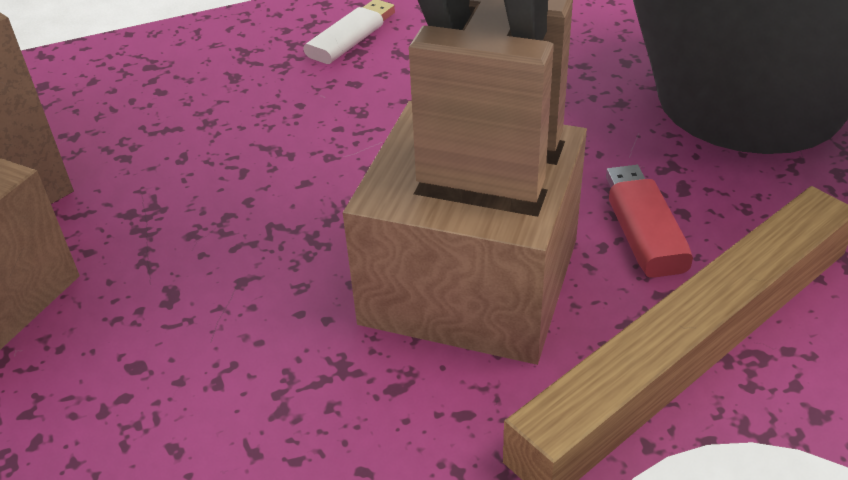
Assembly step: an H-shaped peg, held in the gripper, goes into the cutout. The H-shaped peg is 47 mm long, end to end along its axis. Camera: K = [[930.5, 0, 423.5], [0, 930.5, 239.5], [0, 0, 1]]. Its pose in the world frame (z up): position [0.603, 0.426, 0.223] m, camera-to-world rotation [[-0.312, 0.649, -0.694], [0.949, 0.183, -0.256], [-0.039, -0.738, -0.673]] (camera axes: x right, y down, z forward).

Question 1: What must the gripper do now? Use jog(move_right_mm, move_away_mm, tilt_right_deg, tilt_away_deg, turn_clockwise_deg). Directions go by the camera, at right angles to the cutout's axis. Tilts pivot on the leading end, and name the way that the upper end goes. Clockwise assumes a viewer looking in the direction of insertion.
jog(0.0, 0.0, 0, 0, 0)
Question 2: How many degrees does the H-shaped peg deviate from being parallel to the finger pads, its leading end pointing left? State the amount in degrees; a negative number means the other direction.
+11
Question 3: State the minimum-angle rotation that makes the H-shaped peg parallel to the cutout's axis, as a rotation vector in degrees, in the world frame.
[0, 0, 0]
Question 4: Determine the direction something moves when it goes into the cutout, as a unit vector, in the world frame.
[0.00, 0.00, -1.00]
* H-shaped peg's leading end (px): [491, 158]
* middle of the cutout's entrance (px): [491, 166]
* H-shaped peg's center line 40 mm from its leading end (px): [493, 40]
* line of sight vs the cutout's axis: 52 degrees
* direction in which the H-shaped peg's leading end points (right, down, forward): [0.04, 0.74, 0.67]
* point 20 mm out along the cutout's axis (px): [492, 112]
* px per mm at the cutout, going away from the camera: 2.0
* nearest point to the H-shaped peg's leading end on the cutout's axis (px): [491, 158]
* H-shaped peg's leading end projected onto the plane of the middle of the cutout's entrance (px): [491, 166]
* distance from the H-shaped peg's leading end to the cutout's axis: 0.0 mm
